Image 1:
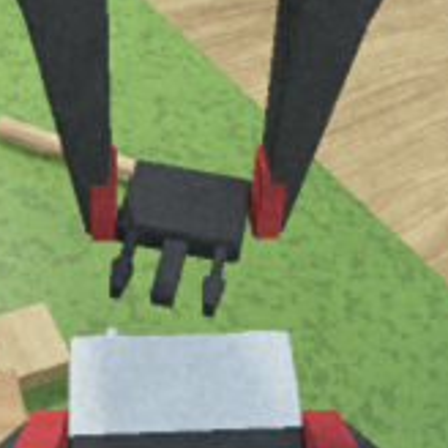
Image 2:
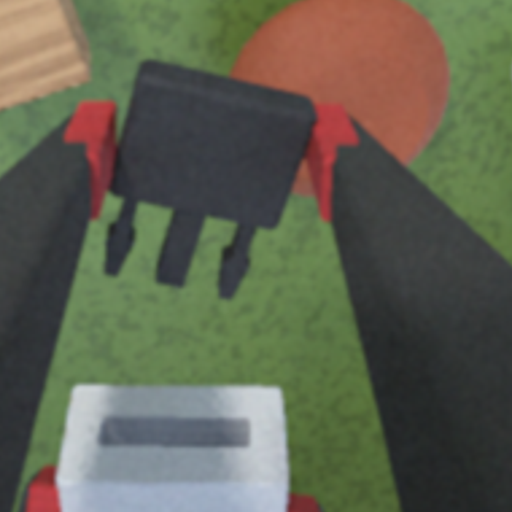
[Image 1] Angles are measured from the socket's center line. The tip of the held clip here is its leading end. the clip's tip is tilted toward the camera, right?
yes

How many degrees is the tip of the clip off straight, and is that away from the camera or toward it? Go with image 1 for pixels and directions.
8°, toward the camera

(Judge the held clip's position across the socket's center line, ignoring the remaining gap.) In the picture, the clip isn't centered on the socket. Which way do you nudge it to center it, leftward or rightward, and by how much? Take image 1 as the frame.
Rightward, 2.8 mm

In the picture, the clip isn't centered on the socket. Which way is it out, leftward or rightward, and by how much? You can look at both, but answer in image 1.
Leftward, 2.8 mm

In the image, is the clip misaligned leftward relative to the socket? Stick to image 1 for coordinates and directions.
Yes

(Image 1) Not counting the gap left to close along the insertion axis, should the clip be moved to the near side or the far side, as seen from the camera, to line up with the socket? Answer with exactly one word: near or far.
near

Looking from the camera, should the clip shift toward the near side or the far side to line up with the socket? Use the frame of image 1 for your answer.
Near side

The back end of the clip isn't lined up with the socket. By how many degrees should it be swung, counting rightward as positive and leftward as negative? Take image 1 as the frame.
-14°

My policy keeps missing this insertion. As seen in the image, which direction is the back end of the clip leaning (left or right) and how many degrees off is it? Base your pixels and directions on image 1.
Right, 14 degrees
